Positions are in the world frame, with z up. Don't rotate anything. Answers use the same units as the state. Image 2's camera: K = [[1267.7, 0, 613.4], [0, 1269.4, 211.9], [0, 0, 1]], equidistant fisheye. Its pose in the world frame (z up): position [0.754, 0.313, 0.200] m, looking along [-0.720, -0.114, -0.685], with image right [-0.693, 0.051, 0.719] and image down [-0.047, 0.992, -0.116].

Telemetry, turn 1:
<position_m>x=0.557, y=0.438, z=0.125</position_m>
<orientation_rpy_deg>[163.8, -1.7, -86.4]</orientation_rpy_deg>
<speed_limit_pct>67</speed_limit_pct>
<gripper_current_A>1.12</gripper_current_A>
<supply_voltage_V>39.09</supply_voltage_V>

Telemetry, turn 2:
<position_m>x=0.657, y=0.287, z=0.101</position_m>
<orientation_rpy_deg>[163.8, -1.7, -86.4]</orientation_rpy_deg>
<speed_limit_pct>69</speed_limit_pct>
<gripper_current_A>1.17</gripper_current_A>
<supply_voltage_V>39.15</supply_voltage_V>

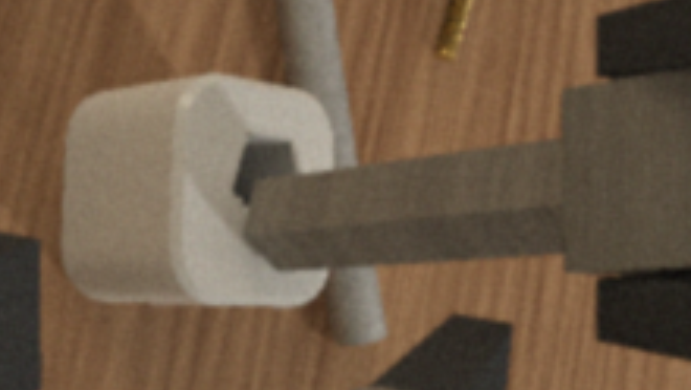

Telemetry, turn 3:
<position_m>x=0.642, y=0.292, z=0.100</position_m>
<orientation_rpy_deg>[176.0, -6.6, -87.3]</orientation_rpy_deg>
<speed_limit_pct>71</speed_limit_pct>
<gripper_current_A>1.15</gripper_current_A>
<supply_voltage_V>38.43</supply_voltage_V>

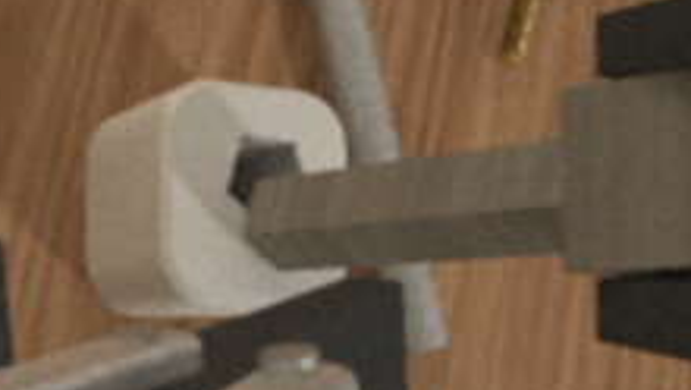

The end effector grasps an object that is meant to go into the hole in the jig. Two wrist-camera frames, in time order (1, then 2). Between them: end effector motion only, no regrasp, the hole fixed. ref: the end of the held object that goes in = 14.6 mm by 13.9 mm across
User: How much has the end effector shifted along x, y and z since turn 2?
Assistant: x=-0.015, y=0.005, z=-0.001
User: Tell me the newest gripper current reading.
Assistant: 1.15 A
